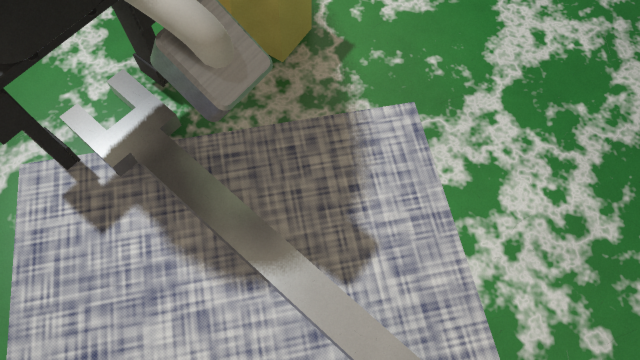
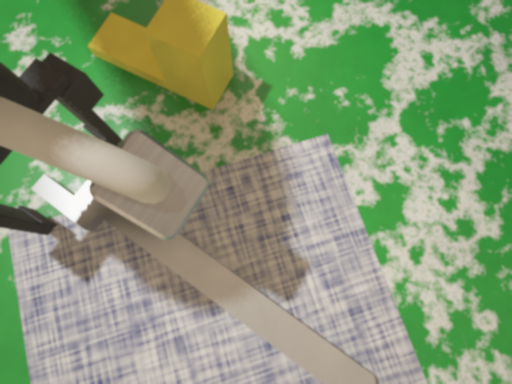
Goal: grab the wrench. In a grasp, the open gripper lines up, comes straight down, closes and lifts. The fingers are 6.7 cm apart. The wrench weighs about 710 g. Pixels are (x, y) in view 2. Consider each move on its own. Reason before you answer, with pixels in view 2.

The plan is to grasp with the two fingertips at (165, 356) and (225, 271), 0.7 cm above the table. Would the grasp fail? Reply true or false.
Way in: a finger hits the wrench at (238, 278).
Answer: true

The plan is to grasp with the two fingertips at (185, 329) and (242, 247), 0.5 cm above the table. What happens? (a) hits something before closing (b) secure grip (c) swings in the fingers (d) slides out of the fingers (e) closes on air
Way in: clear.
The fingers overlap it by 0.8 cm from their tips.
Width at the pads: 2.2 cm
Once gripped, the pads press on it head-on.
Weight: about 710 g
Center of mass: (187, 259), 2.7 cm horizontally from the middle of where it's gripped
The pads can hold that.
Answer: b
